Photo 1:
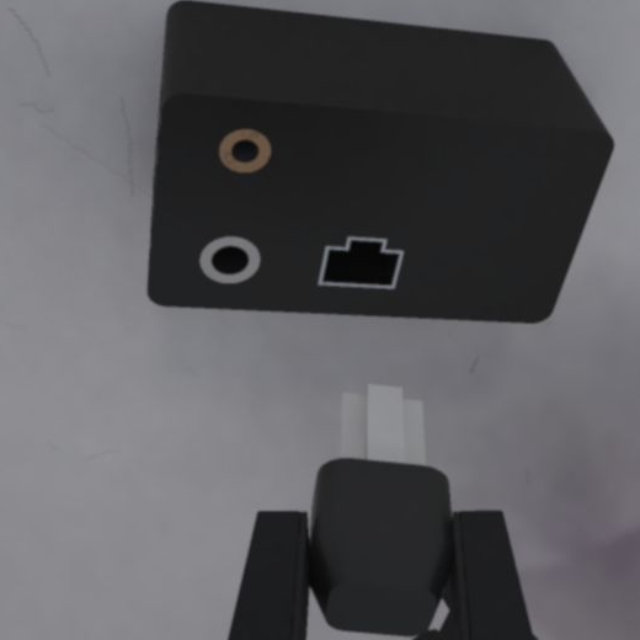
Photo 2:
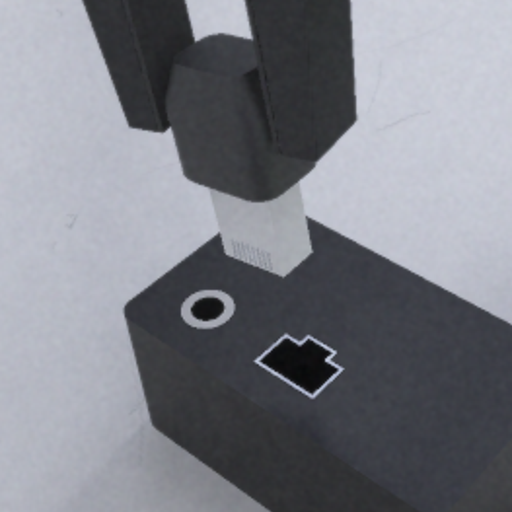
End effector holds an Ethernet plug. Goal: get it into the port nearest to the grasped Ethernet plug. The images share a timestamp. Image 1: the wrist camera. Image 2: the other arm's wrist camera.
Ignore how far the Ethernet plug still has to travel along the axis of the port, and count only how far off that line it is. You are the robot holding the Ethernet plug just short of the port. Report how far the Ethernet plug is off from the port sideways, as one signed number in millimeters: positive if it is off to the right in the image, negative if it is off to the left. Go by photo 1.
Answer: -2 mm

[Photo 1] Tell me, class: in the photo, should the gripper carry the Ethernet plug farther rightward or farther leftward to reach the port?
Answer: It should carry it farther rightward.

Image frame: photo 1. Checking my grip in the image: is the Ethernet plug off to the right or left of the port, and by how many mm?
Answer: Left, 2 mm

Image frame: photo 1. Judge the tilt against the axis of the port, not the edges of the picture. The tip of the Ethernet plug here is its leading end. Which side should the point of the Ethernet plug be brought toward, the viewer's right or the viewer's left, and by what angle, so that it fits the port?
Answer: The viewer's left, 8°

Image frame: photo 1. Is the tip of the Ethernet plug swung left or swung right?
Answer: It's swung right.

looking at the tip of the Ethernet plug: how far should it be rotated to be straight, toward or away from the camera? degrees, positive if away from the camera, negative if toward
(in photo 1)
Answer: -4°

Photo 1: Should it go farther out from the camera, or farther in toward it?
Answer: Farther in toward the camera, 4 mm.

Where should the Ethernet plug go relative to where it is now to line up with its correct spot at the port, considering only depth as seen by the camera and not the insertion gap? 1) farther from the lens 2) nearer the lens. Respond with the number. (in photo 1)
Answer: 2

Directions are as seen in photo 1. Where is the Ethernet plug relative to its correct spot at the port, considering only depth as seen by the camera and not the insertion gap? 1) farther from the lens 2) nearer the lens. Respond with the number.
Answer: 1

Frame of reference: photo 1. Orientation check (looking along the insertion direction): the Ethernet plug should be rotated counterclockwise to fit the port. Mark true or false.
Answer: False
